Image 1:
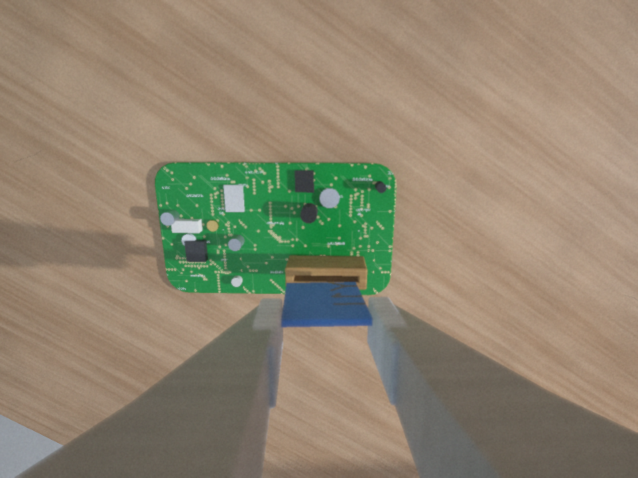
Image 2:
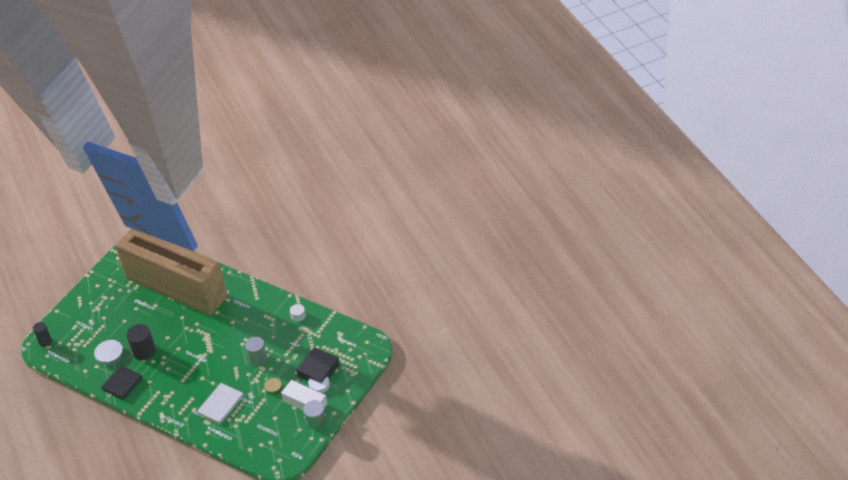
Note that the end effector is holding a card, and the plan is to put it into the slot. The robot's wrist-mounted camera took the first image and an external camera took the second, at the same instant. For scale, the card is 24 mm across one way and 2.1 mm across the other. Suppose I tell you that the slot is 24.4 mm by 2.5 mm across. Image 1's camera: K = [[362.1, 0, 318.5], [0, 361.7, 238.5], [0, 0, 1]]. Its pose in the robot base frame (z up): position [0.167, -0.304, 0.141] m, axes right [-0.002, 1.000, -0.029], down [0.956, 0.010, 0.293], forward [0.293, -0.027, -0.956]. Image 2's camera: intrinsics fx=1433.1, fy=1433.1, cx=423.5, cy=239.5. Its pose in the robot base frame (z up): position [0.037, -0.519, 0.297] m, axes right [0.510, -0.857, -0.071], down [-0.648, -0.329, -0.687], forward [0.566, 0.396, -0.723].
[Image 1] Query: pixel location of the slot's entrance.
(326, 279)
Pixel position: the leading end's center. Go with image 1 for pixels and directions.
(321, 285)
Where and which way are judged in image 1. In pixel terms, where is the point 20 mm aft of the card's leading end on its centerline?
(324, 306)
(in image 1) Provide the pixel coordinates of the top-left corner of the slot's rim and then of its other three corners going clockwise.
(293, 275), (358, 276), (358, 282), (293, 281)
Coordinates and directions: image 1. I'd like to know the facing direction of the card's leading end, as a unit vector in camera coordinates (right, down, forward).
[-0.04, -0.18, 0.98]
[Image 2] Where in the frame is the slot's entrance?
(166, 252)
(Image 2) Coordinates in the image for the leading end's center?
(161, 236)
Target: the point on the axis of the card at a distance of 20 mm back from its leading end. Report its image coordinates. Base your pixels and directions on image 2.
(136, 187)
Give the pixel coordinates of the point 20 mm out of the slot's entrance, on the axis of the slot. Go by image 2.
(151, 201)
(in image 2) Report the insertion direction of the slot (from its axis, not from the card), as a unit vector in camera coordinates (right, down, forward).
[0.07, 0.69, 0.72]
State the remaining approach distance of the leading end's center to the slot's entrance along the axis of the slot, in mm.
9 mm
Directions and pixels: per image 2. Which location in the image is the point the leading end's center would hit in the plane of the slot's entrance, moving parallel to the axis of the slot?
(167, 258)
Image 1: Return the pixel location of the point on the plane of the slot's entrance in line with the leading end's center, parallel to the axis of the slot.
(321, 275)
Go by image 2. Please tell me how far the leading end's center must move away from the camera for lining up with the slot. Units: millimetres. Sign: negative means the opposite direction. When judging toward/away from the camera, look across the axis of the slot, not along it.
2
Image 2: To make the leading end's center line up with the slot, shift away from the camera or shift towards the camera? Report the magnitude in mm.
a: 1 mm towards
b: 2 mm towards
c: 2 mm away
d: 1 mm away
c
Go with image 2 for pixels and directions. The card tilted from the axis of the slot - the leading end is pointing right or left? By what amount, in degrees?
7.5° right
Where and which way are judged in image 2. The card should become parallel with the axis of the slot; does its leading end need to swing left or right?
Left
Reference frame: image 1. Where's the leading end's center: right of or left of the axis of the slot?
Left
